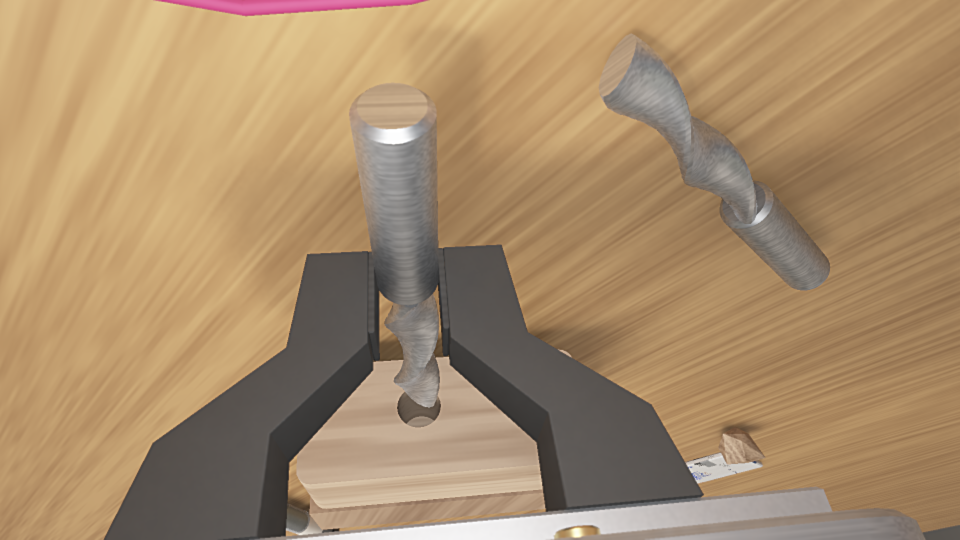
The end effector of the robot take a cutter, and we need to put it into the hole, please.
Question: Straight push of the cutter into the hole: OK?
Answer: Yes. It's lined up and straight, so slide it straight in.
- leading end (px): (417, 391)
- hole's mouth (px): (419, 406)
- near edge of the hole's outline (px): (420, 427)
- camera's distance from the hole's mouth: 15.4 cm
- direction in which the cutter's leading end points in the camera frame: [-0.05, 0.56, 0.83]
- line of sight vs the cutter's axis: 23°
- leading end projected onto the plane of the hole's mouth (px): (419, 406)
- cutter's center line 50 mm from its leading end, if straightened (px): (408, 272)
